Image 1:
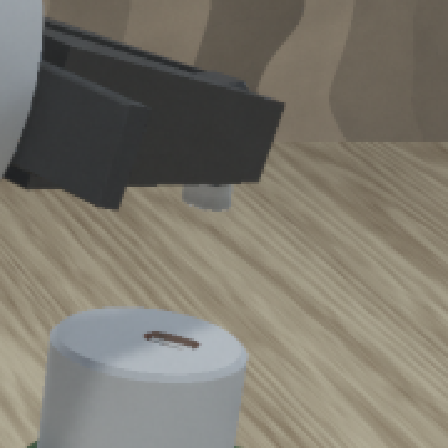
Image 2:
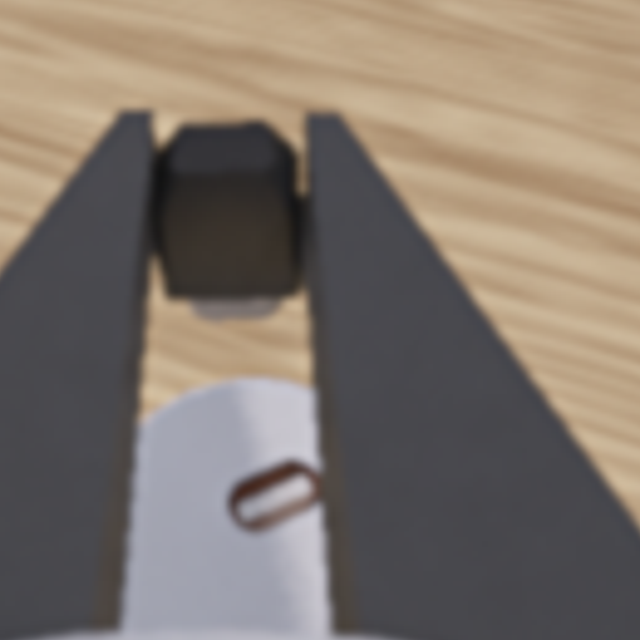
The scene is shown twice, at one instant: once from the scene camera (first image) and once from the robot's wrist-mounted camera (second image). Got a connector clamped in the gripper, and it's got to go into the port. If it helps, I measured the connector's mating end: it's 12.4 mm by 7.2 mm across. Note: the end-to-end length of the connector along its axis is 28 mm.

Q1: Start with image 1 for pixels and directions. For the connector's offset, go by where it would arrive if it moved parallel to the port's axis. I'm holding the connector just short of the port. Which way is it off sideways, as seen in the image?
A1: Right.
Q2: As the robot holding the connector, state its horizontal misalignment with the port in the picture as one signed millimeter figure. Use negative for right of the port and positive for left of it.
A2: -3.4 mm
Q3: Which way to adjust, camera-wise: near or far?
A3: Near.
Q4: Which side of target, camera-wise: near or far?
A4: Far.
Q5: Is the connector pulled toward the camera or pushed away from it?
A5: pushed
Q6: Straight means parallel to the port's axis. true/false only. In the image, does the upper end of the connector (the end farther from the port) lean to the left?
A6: true
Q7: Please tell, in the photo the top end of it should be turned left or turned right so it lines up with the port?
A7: right
